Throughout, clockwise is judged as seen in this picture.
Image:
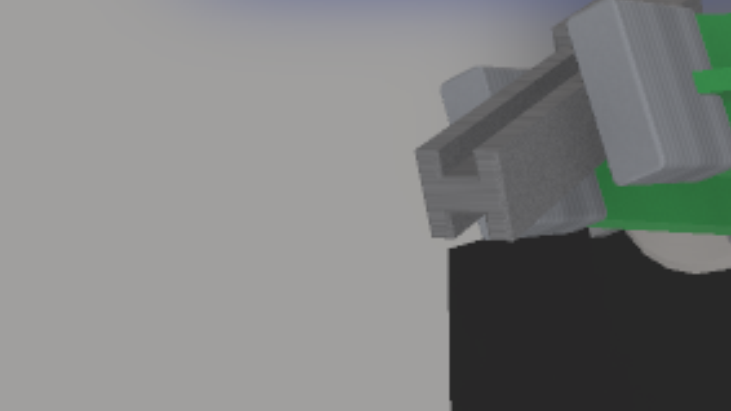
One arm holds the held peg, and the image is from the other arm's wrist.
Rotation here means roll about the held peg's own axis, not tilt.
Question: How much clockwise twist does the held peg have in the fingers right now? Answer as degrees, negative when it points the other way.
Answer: 22
